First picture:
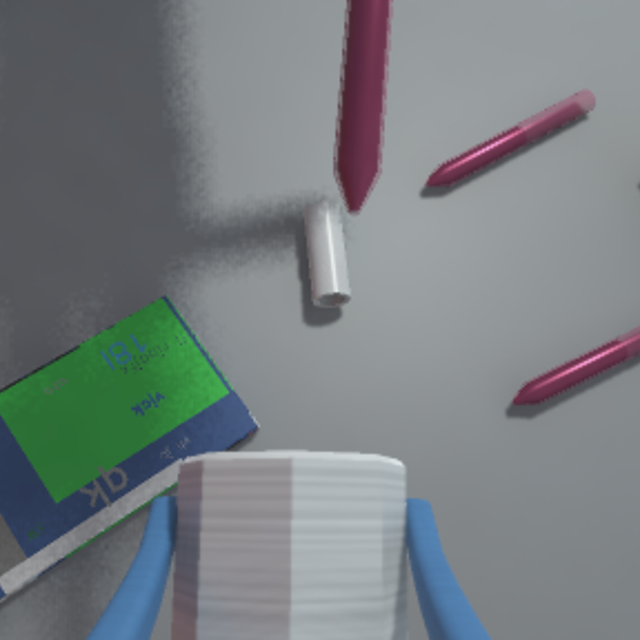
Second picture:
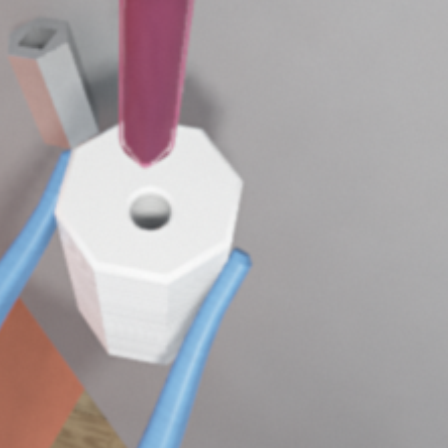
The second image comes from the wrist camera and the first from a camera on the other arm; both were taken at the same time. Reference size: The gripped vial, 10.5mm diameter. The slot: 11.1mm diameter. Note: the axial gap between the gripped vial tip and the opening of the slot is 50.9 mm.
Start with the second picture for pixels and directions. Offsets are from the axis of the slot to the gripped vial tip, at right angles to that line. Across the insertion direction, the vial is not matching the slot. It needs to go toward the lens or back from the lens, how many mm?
Back from the lens, 17.9 mm.
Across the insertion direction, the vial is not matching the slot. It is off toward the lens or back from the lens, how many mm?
Toward the lens, 17.9 mm.
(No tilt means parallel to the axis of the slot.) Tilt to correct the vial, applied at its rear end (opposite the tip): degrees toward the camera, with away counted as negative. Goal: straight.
-3.5°
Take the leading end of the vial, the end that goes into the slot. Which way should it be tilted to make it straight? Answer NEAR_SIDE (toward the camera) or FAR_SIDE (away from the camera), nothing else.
NEAR_SIDE
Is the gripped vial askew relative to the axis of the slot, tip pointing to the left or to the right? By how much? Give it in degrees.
left, 2.8°
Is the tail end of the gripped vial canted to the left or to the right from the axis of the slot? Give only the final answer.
right
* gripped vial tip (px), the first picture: (353, 213)
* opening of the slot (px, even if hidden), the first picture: (304, 457)
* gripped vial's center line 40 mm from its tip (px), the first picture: (366, 45)
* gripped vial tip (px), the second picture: (145, 162)
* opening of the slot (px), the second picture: (150, 209)
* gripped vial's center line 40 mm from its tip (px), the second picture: (154, 29)
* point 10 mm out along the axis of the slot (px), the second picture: (150, 189)
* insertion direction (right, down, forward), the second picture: [-0.03, 0.31, 0.95]
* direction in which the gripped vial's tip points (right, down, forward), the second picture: [-0.08, 0.25, 0.97]
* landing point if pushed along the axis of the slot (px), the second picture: (148, 272)
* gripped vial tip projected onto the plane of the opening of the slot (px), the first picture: (355, 453)
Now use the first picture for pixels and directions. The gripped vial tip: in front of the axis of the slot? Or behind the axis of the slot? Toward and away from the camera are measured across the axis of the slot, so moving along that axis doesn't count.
in front
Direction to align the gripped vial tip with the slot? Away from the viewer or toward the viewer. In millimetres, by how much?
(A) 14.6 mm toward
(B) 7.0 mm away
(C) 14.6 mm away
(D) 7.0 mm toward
C
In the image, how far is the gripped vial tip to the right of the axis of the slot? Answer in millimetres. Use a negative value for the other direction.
+10.4
